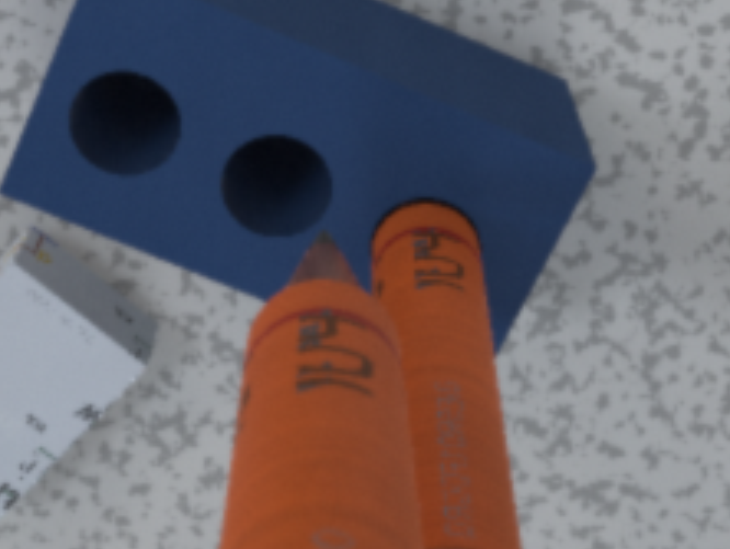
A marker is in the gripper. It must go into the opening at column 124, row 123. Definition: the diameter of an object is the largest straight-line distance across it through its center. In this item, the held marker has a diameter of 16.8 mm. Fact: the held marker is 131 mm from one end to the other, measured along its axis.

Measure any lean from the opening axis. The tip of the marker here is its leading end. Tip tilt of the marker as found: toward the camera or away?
As found, the tip is tilted 7.3° away from the camera.
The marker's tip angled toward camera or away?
away
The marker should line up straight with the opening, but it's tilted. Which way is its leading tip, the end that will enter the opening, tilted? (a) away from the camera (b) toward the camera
a
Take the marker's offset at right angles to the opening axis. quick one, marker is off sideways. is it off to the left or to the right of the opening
to the right
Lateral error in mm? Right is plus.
32 mm
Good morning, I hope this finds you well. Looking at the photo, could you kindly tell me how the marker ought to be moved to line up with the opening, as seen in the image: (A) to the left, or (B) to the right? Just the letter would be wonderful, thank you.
A
